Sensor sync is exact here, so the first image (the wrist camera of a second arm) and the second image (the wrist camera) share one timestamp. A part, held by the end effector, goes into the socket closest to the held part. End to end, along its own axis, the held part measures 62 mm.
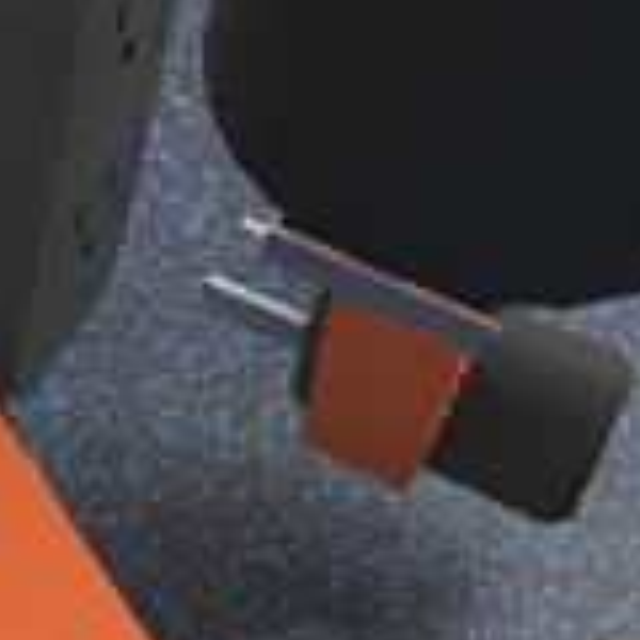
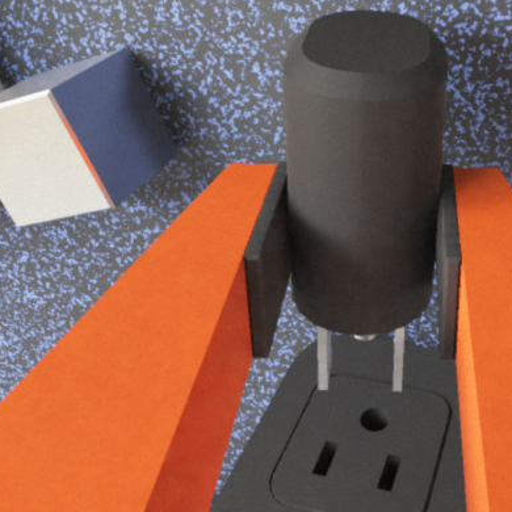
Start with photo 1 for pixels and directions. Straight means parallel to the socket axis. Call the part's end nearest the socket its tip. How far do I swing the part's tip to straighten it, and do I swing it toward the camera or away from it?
2°, toward the camera

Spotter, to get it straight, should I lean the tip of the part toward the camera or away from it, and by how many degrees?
Toward the camera, 2°

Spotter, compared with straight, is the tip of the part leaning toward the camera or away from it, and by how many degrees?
Away from the camera, 2°
